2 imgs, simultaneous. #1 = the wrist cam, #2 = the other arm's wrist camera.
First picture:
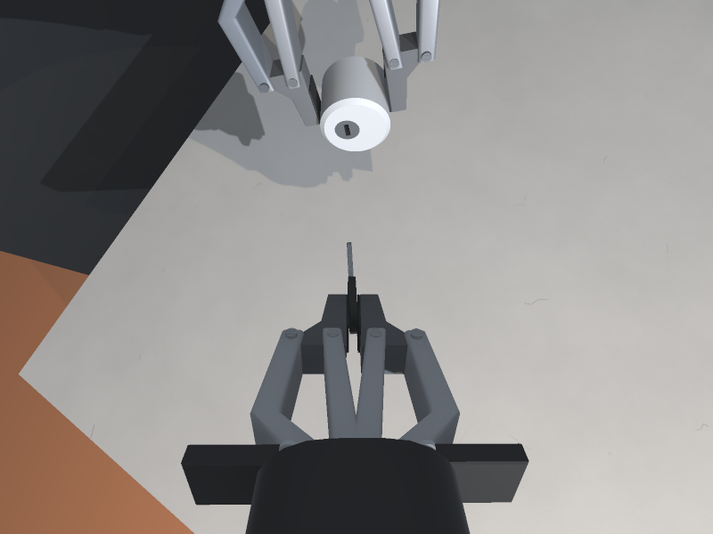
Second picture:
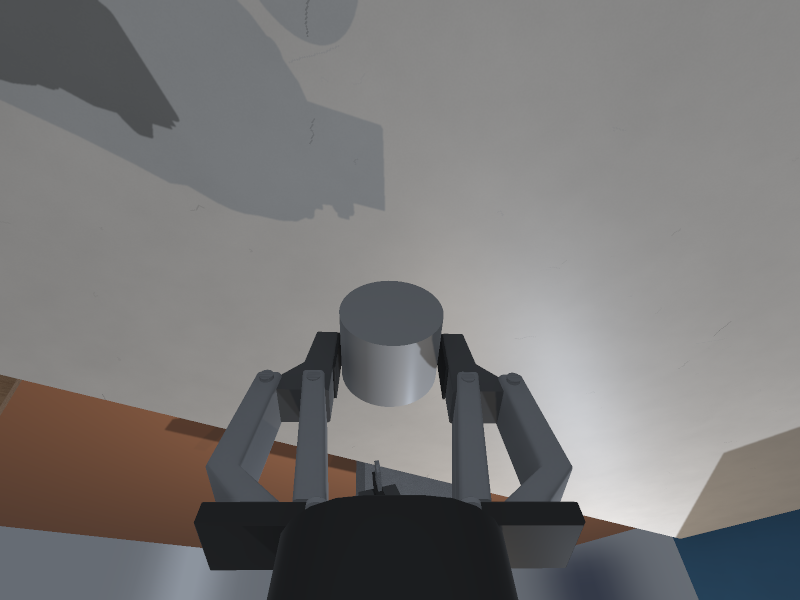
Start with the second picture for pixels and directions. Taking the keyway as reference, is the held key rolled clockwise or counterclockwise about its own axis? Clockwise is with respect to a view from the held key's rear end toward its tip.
clockwise

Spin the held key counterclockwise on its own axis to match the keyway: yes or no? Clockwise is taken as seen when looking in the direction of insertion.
yes

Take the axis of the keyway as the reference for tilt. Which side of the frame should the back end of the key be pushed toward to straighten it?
Left

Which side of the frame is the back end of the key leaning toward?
Right

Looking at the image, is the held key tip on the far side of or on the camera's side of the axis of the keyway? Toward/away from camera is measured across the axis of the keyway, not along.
far side

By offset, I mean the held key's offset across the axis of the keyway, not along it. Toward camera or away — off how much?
3.7 mm away from the camera.
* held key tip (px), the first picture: (349, 243)
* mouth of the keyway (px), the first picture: (347, 130)
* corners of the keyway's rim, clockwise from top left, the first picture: (343, 124), (348, 124), (350, 135), (346, 135)
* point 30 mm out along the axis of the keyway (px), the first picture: (346, 174)
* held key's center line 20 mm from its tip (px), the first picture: (351, 281)
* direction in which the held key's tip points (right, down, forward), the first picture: [-0.06, -0.89, 0.46]
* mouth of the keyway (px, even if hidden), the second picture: (378, 374)
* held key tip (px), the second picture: (377, 462)
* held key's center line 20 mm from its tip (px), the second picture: (378, 484)
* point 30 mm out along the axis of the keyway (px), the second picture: (377, 421)
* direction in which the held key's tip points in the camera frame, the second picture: [-0.01, -0.81, -0.59]
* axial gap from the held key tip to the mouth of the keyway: 68.0 mm
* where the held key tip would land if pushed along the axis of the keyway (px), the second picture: (379, 368)
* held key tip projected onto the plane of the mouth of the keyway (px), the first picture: (349, 134)

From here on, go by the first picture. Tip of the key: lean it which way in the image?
Right
